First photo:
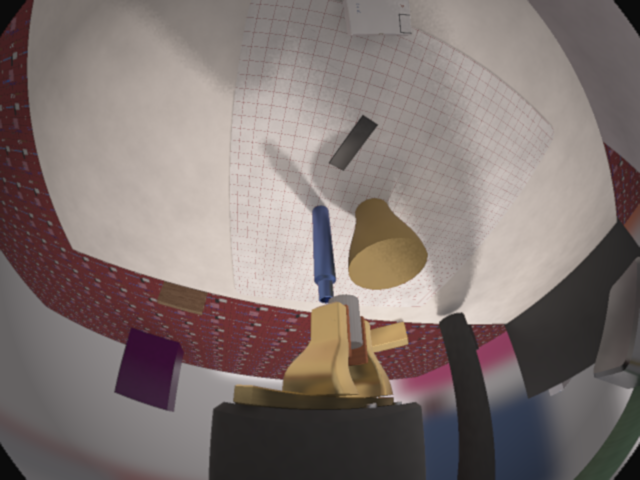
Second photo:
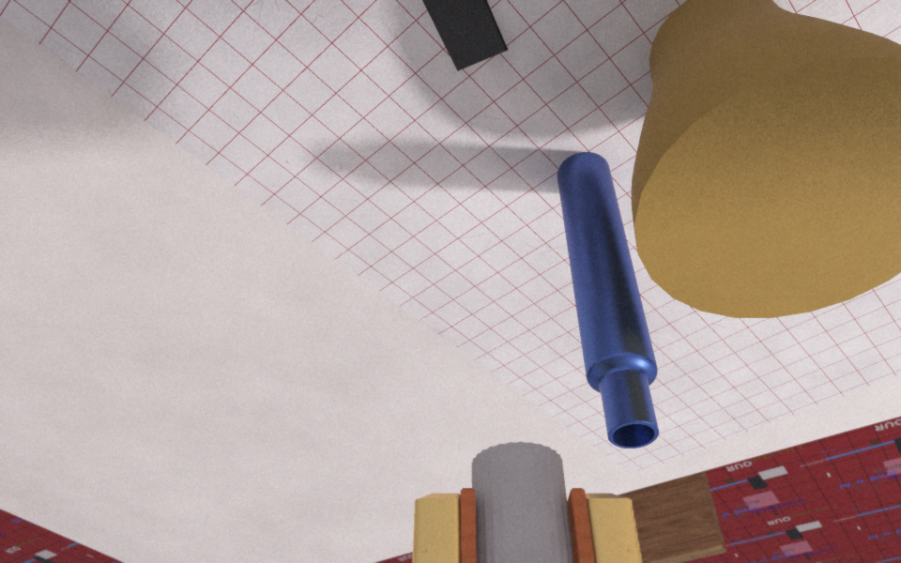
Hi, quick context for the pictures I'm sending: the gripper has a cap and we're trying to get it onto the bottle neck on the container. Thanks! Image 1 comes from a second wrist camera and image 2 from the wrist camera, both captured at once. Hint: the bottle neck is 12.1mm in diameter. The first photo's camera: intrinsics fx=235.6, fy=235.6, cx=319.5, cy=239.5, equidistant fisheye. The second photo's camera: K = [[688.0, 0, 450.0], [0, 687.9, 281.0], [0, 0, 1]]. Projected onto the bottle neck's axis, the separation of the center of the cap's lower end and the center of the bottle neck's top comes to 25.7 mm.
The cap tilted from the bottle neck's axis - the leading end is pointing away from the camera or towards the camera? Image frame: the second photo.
Towards
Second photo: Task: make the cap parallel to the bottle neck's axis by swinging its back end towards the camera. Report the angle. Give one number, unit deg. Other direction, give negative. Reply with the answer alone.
+4
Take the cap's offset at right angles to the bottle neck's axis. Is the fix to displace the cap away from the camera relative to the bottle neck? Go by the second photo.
Yes
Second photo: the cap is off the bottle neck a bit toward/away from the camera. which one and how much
toward, 35 mm
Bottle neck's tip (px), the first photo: (326, 300)
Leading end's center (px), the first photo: (343, 301)
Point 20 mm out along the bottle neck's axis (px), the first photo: (328, 323)
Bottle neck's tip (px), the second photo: (633, 435)
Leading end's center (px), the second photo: (516, 463)
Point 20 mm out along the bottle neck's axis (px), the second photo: (648, 514)
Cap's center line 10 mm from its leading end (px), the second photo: (520, 517)
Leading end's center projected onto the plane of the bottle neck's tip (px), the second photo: (511, 354)
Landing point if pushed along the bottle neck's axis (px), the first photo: (339, 265)
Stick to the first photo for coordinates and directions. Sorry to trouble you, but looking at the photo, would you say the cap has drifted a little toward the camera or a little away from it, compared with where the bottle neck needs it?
toward
